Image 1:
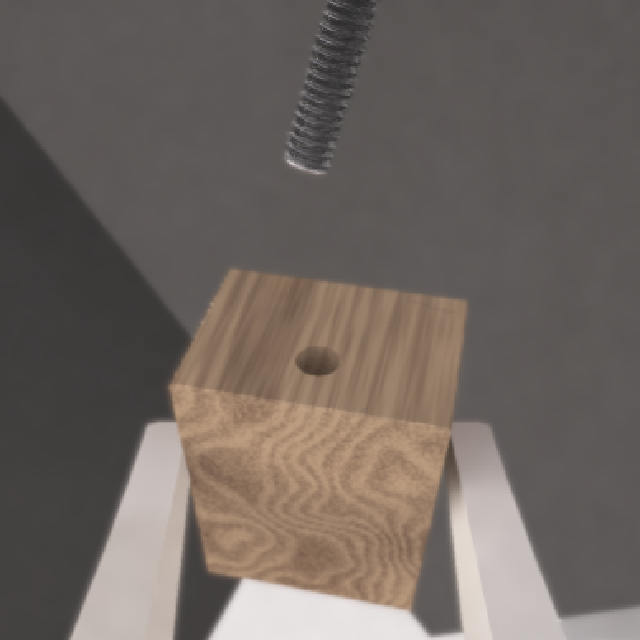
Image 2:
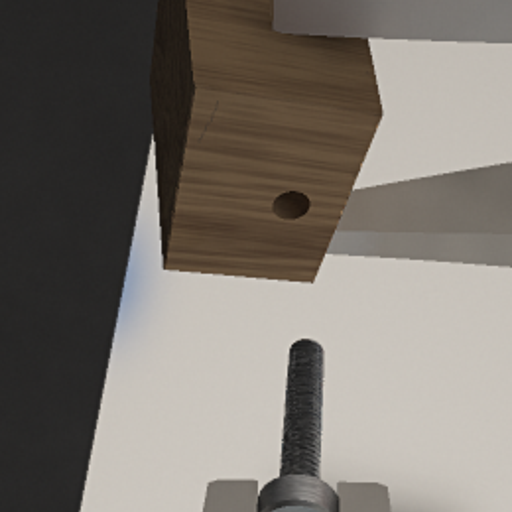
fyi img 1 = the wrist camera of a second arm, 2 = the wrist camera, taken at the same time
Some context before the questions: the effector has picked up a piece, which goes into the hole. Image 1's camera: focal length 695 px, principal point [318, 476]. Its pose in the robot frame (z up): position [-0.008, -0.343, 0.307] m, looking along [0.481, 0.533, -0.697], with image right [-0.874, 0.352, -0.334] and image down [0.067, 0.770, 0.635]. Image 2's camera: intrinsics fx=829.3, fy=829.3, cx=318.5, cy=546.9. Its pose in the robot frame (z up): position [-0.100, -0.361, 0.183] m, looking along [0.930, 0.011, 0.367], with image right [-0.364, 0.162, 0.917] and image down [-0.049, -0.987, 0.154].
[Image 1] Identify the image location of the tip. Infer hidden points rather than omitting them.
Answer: [305, 164]
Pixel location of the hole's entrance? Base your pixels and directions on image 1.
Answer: [317, 360]
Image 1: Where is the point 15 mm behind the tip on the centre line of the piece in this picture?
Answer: [347, 20]
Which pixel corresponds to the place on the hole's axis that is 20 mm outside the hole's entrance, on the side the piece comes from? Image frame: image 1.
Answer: [319, 240]
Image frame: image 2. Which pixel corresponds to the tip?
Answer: [306, 352]
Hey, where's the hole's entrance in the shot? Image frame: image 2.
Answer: [291, 205]
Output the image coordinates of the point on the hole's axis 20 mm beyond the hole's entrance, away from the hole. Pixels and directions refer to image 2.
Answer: [304, 298]
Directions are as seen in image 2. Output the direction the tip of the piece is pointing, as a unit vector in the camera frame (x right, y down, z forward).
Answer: [0.03, -0.78, 0.62]
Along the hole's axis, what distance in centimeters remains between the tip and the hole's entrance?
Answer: 2.95 cm
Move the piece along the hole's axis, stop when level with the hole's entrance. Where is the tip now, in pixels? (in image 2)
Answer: [287, 213]
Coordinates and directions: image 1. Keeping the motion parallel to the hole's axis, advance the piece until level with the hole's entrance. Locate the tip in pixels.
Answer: [306, 357]
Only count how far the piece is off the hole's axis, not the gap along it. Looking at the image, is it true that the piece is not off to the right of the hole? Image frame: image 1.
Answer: Yes
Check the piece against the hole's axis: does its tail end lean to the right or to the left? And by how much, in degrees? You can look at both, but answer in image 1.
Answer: Right, 17°
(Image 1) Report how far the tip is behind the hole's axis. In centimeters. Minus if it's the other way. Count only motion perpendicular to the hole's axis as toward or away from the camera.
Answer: 0.07
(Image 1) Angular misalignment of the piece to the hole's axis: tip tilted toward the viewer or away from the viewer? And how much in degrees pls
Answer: Toward, 10°
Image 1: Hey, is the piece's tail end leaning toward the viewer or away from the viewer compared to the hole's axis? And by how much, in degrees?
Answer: Away, 10°
